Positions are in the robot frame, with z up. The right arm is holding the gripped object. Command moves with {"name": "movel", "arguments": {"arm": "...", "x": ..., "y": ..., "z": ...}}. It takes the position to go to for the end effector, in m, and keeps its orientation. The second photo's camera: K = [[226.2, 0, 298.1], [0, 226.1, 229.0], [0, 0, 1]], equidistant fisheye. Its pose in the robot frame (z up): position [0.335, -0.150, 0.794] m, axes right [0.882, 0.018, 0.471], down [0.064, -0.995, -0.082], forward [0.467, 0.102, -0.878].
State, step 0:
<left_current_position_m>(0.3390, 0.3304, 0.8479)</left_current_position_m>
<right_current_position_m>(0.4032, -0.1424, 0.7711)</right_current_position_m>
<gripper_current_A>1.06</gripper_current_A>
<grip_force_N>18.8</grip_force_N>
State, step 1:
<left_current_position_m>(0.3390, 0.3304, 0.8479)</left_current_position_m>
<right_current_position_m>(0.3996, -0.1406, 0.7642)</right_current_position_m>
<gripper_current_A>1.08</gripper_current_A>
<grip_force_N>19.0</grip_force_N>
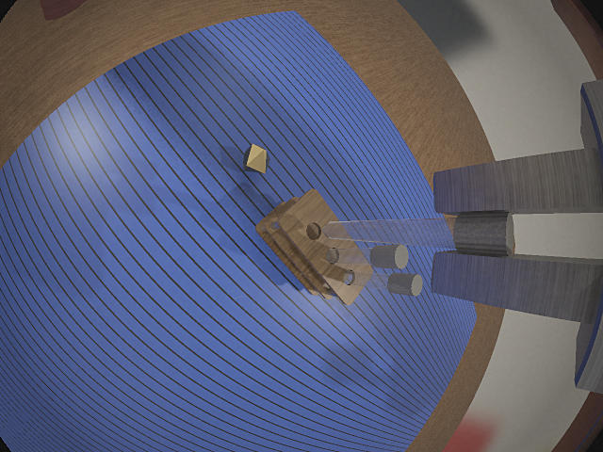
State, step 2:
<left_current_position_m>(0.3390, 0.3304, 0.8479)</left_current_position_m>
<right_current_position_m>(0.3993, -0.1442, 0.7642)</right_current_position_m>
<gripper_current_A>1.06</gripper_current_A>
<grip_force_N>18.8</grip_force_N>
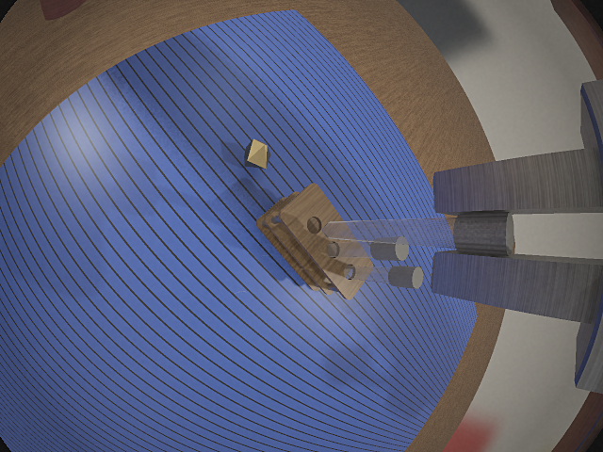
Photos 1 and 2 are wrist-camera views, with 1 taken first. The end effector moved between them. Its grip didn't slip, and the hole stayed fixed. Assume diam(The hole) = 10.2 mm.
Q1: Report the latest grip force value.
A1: 18.8 N

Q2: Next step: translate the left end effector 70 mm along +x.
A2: {"name": "movel", "arguments": {"arm": "left", "x": 0.4090, "y": 0.3304, "z": 0.8479}}

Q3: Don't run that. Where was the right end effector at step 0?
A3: (0.4032, -0.1424, 0.7711)
